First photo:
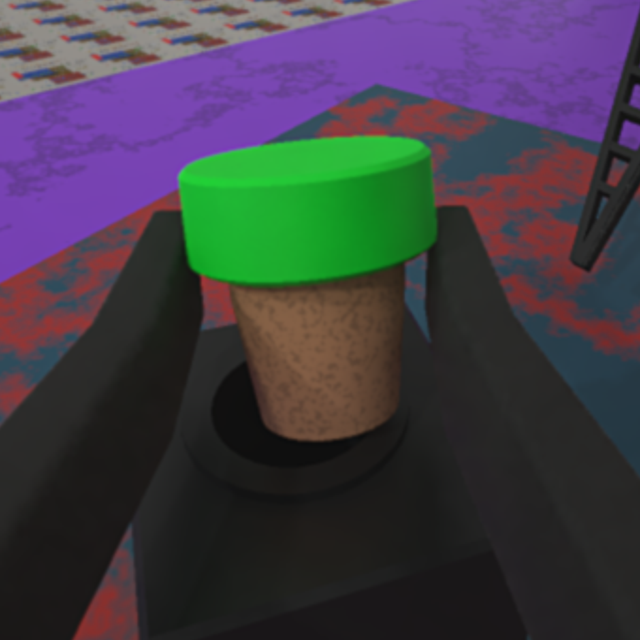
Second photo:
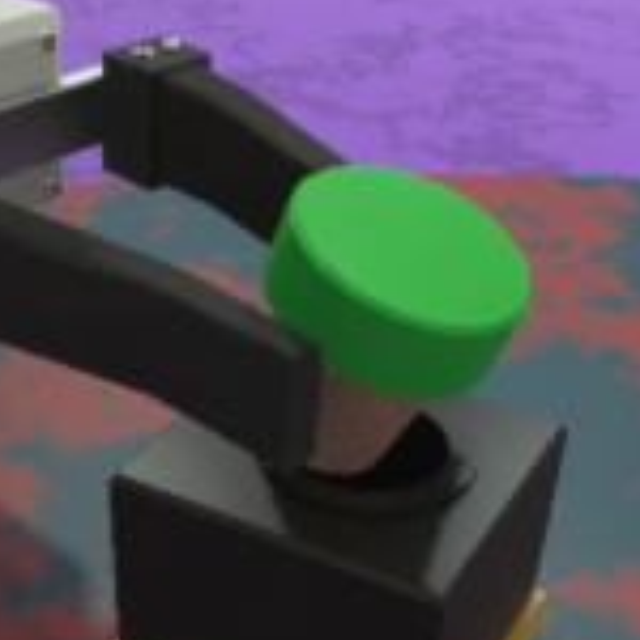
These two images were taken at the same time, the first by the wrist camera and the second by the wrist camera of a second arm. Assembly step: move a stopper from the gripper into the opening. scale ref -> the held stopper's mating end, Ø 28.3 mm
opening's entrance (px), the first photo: (296, 400)
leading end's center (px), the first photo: (330, 405)
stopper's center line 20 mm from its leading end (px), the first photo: (319, 289)
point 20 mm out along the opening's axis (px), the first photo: (291, 307)
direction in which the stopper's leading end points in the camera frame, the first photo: [0.09, 0.99, 0.14]
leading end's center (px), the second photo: (322, 424)
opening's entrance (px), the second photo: (367, 441)
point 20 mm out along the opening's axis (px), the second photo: (376, 344)
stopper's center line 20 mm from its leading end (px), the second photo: (364, 342)
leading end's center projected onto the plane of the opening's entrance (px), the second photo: (321, 441)
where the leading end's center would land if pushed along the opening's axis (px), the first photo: (331, 422)
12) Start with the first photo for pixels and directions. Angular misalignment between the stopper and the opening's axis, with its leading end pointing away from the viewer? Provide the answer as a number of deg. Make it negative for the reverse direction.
-19
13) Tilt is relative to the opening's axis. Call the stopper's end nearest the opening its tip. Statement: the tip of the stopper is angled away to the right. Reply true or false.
true
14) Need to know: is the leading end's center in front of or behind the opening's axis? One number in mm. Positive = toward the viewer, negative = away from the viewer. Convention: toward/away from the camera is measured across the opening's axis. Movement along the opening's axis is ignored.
5.7
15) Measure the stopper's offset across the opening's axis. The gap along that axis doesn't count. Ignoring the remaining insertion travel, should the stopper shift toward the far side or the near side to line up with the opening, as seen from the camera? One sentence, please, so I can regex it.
It should shift toward the far side.
